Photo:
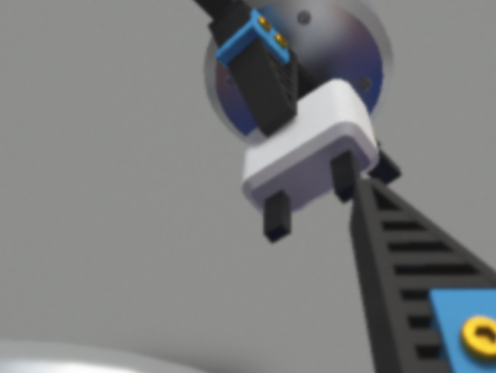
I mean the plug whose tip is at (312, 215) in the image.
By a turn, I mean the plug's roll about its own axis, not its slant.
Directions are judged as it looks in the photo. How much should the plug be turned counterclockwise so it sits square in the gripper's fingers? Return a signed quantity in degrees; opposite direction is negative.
6
